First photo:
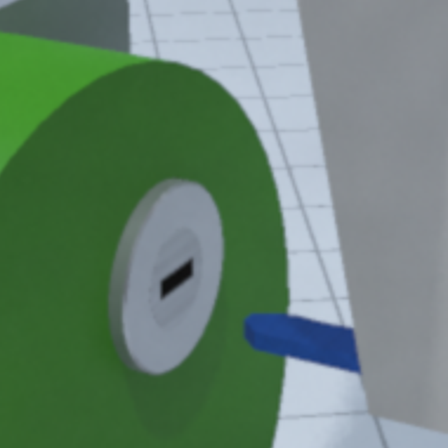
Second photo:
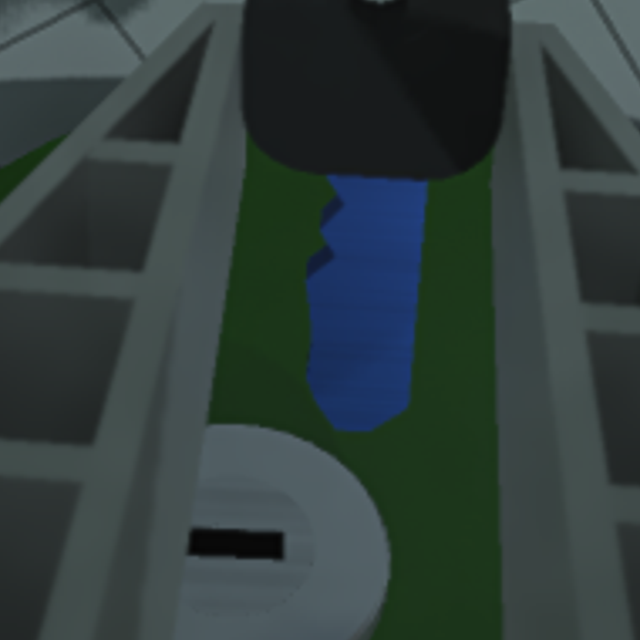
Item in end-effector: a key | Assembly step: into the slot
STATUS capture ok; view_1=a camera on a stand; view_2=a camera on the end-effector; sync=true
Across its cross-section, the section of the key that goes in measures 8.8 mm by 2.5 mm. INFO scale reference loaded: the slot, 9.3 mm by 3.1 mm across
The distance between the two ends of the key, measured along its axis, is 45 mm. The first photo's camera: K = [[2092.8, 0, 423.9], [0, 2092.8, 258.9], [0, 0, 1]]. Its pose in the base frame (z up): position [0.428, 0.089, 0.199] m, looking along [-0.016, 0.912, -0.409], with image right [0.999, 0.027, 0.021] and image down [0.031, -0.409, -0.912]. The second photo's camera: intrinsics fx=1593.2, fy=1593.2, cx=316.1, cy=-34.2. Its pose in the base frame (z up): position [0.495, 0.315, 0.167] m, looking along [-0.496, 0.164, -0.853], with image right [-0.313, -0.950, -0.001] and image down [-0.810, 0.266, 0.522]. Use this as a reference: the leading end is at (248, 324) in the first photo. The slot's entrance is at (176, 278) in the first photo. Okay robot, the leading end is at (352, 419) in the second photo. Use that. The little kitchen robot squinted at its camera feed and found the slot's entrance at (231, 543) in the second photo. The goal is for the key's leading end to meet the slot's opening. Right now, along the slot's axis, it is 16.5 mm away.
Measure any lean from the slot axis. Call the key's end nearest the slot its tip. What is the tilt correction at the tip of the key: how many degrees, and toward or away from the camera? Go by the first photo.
2.7° away from the camera
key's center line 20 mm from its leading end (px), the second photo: (364, 227)
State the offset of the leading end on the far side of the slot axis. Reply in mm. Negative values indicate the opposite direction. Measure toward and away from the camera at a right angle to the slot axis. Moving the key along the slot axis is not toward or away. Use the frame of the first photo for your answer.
-8
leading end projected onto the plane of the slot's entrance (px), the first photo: (142, 301)
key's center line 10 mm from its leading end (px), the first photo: (315, 340)
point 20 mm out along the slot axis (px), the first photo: (302, 305)
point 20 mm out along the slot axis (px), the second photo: (241, 380)
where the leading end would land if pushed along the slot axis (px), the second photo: (337, 551)
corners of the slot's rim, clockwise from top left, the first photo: (159, 281), (192, 256), (193, 276), (160, 300)
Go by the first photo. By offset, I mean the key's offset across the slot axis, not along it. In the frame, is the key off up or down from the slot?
down
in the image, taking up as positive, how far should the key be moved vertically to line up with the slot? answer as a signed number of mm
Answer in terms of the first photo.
+4 mm
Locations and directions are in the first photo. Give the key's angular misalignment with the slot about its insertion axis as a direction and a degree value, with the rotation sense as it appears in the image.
clockwise 3.8 deg
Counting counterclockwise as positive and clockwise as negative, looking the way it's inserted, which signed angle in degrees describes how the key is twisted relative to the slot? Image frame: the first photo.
-3.8°
